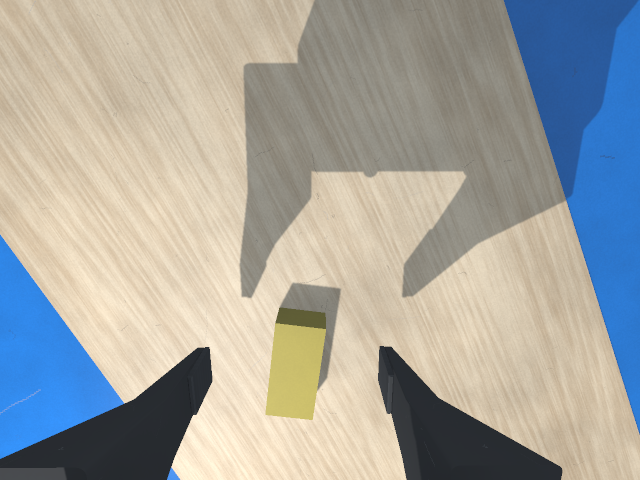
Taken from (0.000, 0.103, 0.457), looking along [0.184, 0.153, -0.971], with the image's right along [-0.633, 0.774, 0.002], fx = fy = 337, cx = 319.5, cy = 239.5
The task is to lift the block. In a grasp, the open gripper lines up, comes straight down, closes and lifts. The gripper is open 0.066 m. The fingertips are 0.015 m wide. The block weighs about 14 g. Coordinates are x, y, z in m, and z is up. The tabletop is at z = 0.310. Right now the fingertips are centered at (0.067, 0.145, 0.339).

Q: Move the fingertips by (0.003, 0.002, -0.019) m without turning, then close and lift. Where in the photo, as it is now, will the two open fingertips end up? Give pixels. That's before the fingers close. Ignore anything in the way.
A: (224, 346) and (370, 345)

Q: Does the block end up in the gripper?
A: Yes.

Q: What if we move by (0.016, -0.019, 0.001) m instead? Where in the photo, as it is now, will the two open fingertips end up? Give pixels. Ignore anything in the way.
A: (147, 365) and (315, 364)

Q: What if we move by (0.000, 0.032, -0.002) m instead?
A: (276, 404) and (435, 403)
